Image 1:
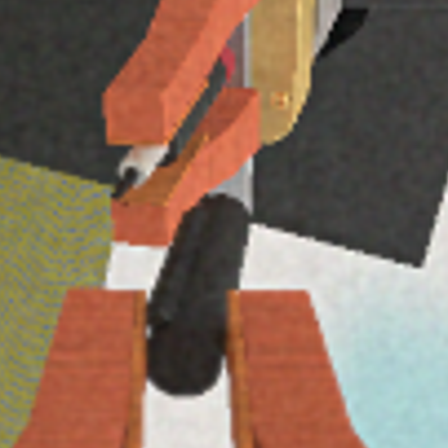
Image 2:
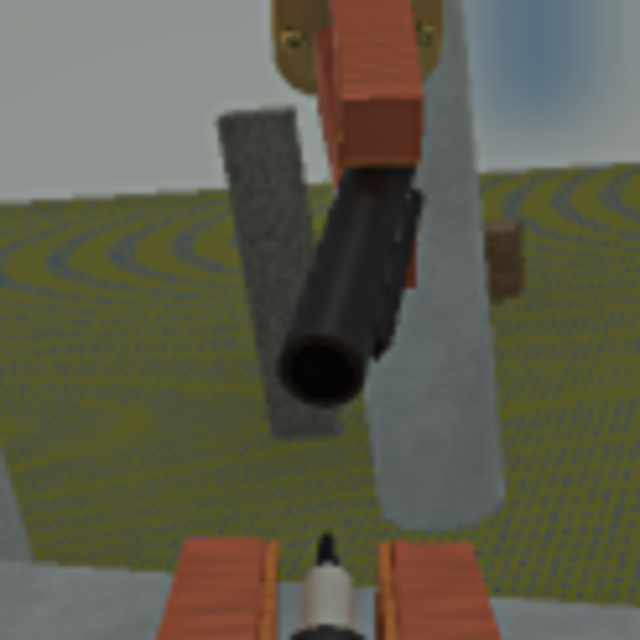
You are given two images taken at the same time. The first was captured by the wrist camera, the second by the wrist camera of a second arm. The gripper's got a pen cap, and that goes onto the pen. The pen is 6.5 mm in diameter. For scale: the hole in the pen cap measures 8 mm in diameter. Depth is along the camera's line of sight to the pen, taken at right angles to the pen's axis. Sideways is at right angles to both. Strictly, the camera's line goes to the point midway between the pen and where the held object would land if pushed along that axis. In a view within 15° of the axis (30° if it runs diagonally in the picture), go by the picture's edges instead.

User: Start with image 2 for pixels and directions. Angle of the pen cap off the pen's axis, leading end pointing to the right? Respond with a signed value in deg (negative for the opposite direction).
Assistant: -9

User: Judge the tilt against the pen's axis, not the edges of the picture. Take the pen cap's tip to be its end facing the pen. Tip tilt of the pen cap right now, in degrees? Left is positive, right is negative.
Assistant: +9°

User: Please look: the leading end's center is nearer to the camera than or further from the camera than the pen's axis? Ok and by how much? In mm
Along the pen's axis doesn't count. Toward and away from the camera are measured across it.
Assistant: 21.5 mm nearer

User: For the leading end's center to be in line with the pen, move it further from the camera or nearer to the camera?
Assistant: Further

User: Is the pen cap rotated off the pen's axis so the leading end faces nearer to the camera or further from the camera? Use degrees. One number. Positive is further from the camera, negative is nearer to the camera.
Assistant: 8

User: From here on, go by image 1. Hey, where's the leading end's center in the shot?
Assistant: (221, 221)

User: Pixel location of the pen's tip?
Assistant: (116, 195)

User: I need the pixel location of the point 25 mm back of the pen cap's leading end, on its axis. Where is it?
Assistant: (207, 271)

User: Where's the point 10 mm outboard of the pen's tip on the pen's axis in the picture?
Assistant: (99, 219)

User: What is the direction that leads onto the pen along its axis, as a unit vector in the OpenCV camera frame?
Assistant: [0.29, -0.48, 0.83]

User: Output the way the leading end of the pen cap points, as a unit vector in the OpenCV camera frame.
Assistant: [0.16, -0.35, 0.93]

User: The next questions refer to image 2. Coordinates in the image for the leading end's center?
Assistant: (320, 372)

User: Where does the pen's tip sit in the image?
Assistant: (326, 538)

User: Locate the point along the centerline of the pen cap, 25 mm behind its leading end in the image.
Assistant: (350, 271)

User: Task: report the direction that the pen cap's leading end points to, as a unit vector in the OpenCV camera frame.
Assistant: [-0.20, 0.62, -0.76]

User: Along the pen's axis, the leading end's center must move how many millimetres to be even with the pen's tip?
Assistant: 3.8 mm

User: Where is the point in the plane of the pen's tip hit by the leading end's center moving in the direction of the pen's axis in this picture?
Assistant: (320, 386)

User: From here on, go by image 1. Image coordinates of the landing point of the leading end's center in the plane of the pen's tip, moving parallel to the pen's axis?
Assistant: (226, 212)

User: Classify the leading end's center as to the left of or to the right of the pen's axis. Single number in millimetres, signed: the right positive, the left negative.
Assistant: 19.4
